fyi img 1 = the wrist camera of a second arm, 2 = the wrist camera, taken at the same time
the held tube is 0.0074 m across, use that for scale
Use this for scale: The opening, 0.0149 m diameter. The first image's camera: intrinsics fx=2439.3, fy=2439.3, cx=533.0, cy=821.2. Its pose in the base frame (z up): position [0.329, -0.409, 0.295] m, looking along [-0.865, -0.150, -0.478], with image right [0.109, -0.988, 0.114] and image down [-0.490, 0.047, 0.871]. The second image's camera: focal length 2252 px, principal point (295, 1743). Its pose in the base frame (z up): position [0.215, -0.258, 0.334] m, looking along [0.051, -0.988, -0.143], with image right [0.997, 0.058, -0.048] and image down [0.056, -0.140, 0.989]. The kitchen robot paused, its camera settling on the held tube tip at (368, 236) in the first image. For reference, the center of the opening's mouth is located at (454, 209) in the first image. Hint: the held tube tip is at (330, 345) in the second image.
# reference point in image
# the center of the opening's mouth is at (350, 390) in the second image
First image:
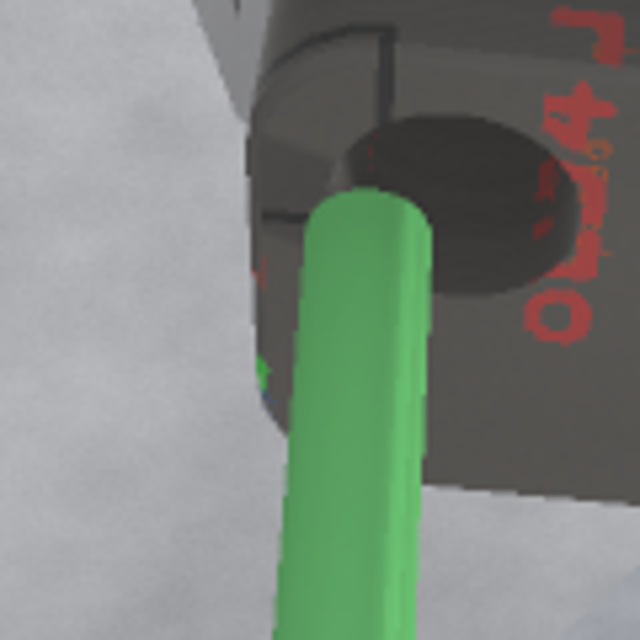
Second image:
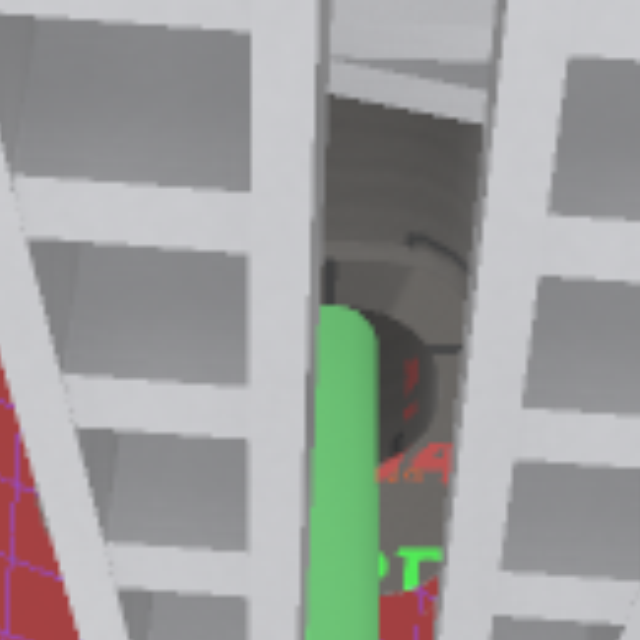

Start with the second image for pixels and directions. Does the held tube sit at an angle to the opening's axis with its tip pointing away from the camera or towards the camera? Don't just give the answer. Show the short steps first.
Tip at (330, 345)
20 mm back along its center line: (331, 548)
If it were straight, that would be at (322, 535)
The difference has a component of 13.0 px away from the camera
At about 10.57 px/mm, that's 13.0 / 10.57 = 1.2 mm
Its back end leans asin(1.2 / 20) = 3° that way, so its tip points towards the camera
Answer: Towards
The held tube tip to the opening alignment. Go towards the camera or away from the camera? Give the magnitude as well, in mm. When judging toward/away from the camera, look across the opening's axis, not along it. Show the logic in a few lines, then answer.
The second image: tip at (330, 345), opening at (350, 390)
The first image: tip at (368, 236), opening at (454, 209)
Let g be the gap along the axis, d the offset away from the second image's camera, and s the offset to the right in the second image
s ≈ -1.8 mm
In the second image it looks -3.1 mm out along the axis: 0.64 g + 0.77 d + 0.01 s = -3.1
In the first image it looks -4.8 mm across the axis (right is positive): 1.0 d - 0.05 s = -4.8
Solving: g = 1.1 mm, d = -4.9 mm
Answer: 4.9 mm away
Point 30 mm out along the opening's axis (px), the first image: (404, 632)
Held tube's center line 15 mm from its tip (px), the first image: (356, 431)
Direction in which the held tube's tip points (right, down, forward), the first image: [0.01, -0.85, 0.53]
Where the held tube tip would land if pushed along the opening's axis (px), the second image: (330, 335)
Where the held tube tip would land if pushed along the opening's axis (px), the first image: (370, 223)
